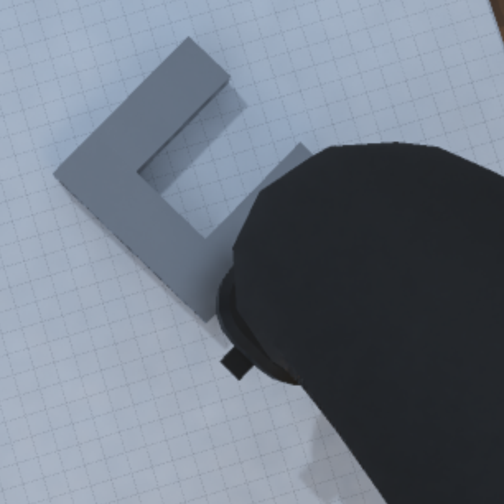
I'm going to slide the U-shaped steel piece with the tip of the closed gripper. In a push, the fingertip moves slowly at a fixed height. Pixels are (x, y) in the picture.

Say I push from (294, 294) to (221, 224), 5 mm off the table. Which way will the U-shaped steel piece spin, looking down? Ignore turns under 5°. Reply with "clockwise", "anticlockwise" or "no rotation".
no rotation
